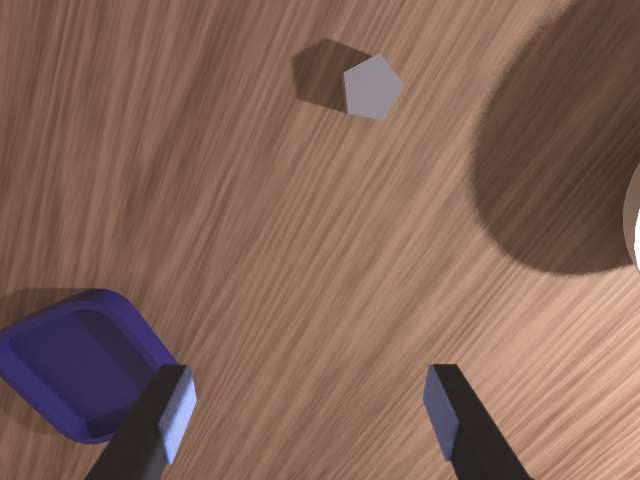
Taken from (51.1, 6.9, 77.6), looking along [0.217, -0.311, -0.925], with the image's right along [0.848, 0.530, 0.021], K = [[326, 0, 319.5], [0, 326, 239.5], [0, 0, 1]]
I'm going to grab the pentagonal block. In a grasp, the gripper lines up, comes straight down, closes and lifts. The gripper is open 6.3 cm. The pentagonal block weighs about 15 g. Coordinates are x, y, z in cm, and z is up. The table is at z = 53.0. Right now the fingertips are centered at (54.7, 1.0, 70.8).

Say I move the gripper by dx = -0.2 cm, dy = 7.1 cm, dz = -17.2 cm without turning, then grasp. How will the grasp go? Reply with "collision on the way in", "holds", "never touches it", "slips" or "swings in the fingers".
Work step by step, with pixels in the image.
Open fingertips: (316, 118) and (407, 120)
Their height above the table: 0.7 cm
Way in: clear.
The fingers overlap it by 0.9 cm from their tips.
Width at the pads: 2.7 cm
Once gripped, the pads press on it about 20° from head-on.
Weight: about 15 g
Center of mass: (369, 90), 1.6 cm horizontally from the middle of where it's gripped
The pads can hold that.
Answer: holds
